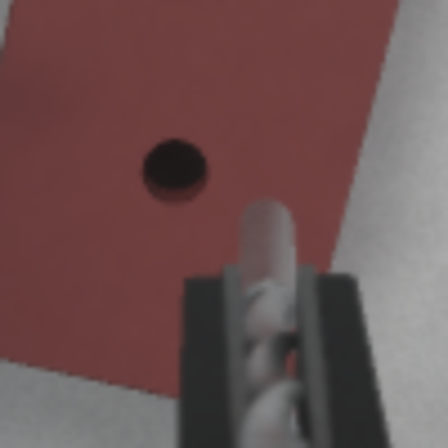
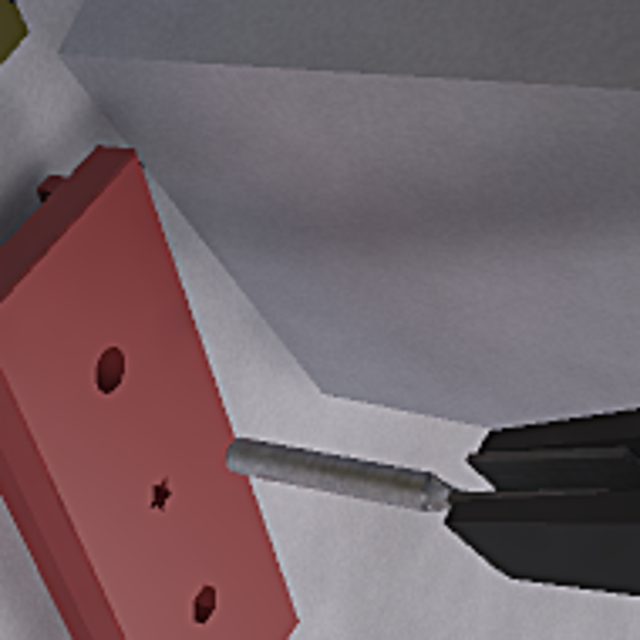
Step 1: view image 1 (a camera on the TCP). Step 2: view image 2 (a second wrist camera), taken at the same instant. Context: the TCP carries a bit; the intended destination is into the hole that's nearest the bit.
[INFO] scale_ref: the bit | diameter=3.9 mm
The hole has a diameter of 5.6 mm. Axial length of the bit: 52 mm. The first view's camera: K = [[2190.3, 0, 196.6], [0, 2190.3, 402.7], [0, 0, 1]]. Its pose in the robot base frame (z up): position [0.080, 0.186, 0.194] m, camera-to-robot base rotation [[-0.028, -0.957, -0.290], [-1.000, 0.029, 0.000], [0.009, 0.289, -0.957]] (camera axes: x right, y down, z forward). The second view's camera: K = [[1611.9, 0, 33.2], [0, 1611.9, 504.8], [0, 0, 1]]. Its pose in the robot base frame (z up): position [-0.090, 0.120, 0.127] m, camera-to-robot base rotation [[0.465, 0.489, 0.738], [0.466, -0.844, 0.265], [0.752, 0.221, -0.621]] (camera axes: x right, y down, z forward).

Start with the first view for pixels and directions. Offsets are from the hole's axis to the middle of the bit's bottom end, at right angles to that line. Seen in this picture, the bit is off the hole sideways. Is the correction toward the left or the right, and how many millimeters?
Toward the left, 6.8 mm
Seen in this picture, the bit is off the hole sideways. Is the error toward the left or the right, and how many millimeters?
Toward the right, 6.8 mm
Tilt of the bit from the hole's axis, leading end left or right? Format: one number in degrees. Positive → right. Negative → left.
2
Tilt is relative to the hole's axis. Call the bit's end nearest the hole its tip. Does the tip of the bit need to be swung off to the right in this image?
No.
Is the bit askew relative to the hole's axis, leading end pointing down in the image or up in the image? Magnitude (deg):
up, 2°
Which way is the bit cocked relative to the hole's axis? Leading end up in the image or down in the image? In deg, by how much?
up, 2°
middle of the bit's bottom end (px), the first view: (265, 223)
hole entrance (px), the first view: (175, 172)
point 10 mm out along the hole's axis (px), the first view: (175, 195)
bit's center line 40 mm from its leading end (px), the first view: (273, 391)
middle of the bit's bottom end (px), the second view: (234, 454)
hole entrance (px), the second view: (110, 370)
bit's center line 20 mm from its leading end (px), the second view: (401, 487)
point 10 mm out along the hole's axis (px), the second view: (179, 385)
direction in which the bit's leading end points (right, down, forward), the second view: [-0.75, -0.18, 0.63]
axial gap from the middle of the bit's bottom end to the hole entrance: 21.0 mm
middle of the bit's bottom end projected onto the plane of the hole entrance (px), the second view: (83, 417)
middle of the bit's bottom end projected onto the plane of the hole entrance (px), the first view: (256, 170)
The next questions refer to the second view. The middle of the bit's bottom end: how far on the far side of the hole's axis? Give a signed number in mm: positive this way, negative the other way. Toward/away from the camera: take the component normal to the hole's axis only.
-3.0
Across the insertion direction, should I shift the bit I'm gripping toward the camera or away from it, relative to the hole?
I should shift it away from the camera.
